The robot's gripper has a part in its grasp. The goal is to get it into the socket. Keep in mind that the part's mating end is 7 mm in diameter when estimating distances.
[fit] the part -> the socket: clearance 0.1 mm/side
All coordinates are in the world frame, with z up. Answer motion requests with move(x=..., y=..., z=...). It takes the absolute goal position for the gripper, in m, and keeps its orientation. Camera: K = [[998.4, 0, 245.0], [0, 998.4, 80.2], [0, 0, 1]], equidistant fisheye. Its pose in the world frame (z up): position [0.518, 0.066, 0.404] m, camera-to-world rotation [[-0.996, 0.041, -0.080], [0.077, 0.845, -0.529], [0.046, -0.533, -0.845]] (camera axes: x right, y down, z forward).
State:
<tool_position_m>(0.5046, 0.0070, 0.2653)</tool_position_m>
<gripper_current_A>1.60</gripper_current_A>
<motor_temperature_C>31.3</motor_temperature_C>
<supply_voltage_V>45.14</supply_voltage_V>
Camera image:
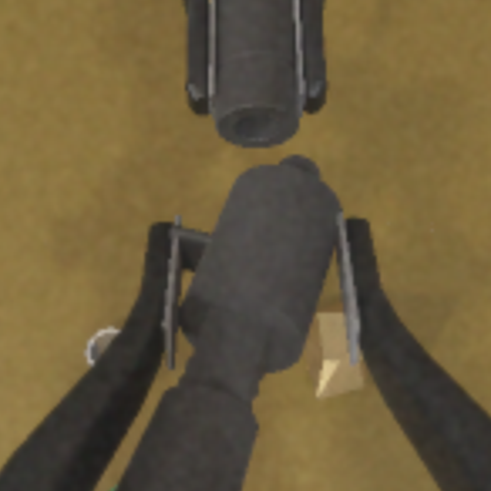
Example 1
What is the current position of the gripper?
(0.5046, 0.0070, 0.2653)
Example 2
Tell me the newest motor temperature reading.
31.3 C
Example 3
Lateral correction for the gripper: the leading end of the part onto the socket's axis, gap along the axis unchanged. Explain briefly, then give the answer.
Now at (0.5046, 0.0070, 0.2653)
Move by (0.0067, -0.0005, 0.0009)
x: 0.5046 + 0.0067 = 0.5113
y: 0.0070 - 0.0005 = 0.0065
z: 0.2653 + 0.0009 = 0.2662
So: move(x=0.5113, y=0.0065, z=0.2662)
